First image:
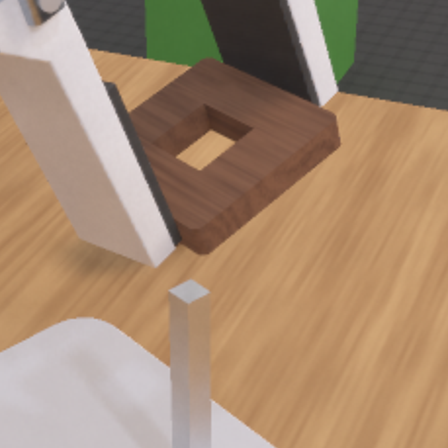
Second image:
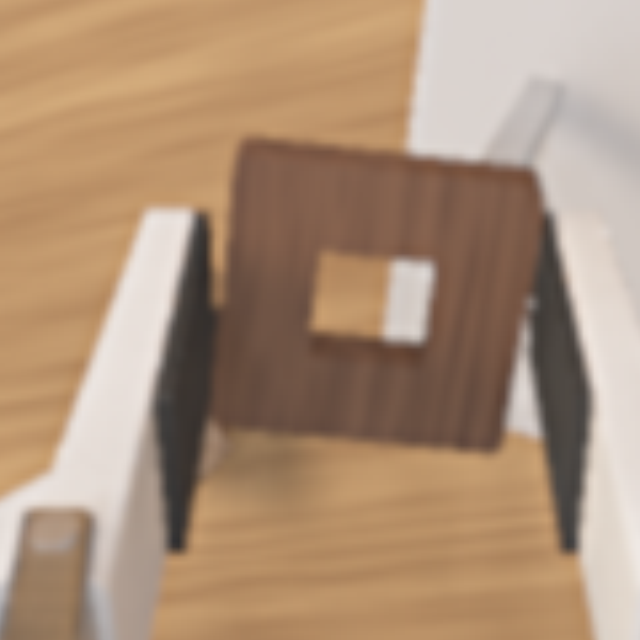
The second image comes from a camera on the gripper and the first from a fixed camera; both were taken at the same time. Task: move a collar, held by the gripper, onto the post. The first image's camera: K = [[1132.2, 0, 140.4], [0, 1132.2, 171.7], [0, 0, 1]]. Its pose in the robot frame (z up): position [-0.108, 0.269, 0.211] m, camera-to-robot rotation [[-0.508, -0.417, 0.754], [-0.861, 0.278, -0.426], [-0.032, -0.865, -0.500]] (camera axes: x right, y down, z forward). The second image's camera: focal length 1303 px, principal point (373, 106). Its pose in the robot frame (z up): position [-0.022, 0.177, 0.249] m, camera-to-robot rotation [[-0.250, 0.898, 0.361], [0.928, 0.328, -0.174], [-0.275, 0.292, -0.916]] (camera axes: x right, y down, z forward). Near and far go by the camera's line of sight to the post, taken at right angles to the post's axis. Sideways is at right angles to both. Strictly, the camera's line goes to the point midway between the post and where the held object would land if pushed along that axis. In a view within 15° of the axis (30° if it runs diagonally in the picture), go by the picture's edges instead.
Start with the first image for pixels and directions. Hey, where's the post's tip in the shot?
(189, 291)
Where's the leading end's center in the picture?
(209, 162)
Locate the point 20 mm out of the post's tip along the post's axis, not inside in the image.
(188, 212)
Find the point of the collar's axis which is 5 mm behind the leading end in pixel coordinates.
(204, 144)
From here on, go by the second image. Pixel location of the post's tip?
(484, 202)
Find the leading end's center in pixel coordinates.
(373, 285)
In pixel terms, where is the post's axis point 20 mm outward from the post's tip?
(456, 254)
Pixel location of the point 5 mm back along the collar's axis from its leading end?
(373, 303)
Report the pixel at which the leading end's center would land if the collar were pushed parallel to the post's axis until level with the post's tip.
(419, 215)
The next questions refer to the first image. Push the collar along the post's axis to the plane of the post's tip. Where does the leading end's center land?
(209, 265)
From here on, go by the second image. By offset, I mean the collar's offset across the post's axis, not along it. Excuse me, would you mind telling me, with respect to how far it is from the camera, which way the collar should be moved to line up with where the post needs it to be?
Nearer the camera
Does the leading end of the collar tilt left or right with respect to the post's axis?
Left
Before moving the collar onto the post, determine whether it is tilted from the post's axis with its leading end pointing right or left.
Left
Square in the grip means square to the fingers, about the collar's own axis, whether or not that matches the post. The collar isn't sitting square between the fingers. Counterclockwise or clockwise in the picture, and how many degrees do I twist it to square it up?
Counterclockwise, 6.6°
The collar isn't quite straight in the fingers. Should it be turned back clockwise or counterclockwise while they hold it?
It should be turned back counterclockwise, 6.6 degrees.
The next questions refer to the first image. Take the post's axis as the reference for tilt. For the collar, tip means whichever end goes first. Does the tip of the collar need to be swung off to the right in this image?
No.
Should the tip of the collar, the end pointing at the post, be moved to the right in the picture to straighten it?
No
